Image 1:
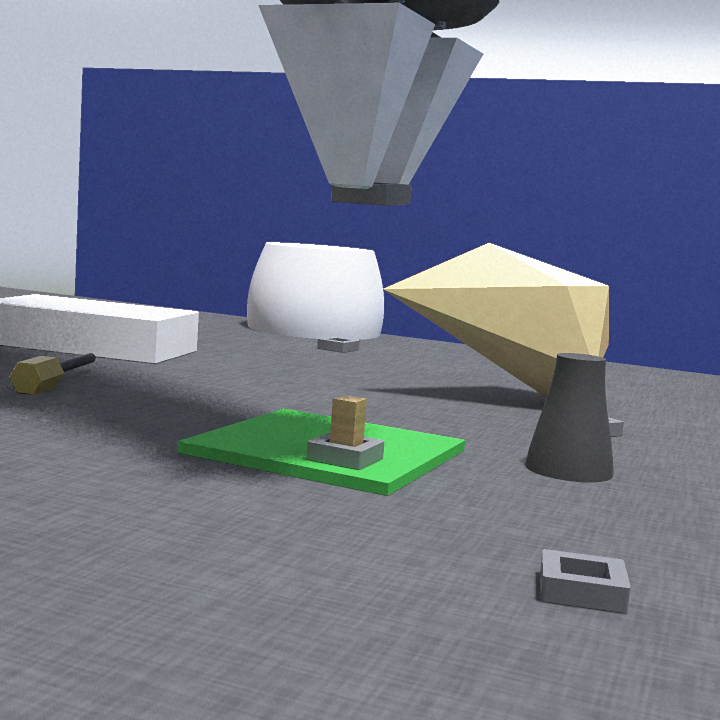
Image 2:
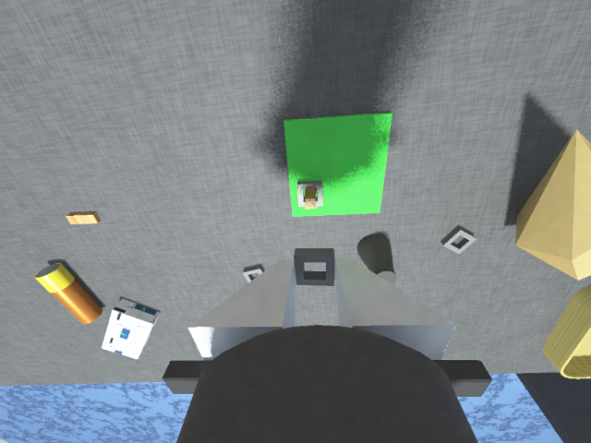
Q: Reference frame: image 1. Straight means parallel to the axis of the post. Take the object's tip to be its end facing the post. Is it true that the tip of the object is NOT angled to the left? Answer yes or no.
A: yes

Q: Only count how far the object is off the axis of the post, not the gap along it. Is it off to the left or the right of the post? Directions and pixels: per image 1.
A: right

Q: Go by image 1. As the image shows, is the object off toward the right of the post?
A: Yes

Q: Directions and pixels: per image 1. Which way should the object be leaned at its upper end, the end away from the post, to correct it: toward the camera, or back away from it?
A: Back away from it
